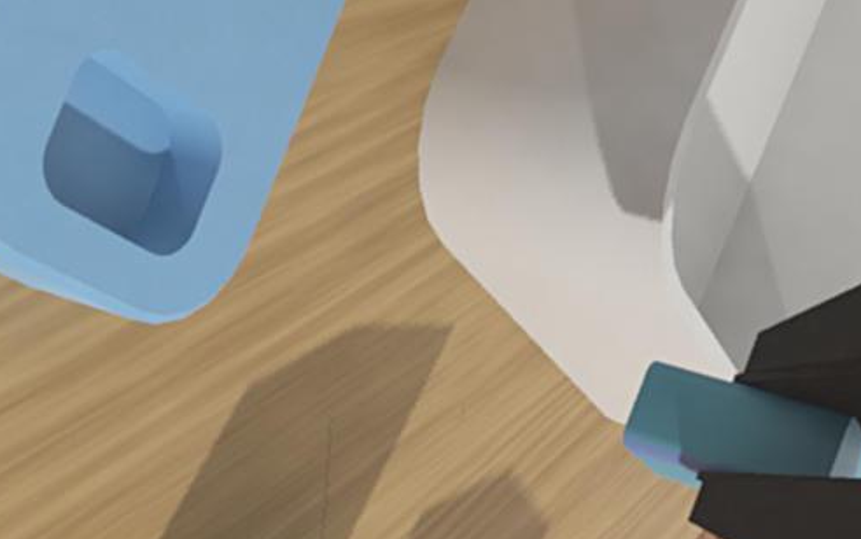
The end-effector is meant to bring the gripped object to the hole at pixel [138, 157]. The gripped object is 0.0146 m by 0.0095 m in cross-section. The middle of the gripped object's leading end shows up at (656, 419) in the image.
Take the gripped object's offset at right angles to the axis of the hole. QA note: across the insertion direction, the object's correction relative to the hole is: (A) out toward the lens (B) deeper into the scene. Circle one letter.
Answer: A

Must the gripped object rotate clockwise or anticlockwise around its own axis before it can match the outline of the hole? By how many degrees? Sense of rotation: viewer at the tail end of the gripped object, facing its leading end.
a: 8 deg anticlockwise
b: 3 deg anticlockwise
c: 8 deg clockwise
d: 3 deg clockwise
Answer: b

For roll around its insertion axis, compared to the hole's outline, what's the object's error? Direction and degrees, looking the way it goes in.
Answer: Clockwise 3°

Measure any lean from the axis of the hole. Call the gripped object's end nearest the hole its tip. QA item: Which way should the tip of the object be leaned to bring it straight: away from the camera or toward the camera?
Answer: The tip should be leaned 2° away from the camera.

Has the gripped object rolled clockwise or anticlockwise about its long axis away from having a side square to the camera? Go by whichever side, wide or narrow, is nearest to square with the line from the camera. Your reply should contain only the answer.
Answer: clockwise
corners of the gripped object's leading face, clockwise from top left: (651, 354), (690, 399), (660, 479), (618, 441)
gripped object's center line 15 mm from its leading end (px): (788, 459)
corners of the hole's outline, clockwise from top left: (92, 31), (233, 132), (179, 268), (28, 187)
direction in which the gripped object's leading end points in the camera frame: [-0.89, -0.29, 0.36]
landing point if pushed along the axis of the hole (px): (391, 339)
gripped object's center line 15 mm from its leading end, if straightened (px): (786, 459)
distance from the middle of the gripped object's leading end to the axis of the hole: 44.7 mm
